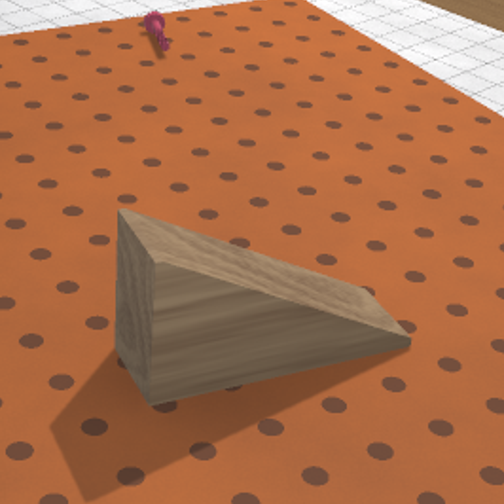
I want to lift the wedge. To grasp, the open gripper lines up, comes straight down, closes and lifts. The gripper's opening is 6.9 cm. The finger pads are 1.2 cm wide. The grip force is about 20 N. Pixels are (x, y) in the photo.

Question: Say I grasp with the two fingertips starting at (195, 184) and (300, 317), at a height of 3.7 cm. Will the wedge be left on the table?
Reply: Yes.
